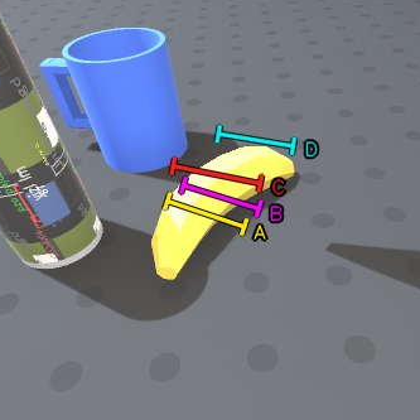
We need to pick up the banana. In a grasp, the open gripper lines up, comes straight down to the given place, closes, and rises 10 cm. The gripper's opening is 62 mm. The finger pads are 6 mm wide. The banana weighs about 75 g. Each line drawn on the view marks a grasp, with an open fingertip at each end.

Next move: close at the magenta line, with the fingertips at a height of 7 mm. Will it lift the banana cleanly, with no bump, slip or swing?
Yes.
